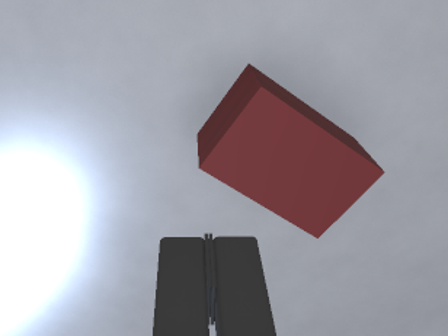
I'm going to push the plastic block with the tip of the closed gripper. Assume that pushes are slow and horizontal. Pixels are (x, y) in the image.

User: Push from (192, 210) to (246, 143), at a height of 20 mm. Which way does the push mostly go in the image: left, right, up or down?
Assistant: up

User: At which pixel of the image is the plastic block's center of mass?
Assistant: (283, 151)

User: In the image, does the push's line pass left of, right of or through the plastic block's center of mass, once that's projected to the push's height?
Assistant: Left of it

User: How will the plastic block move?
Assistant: It slides, and turns clockwise by about 20° (seen from above).
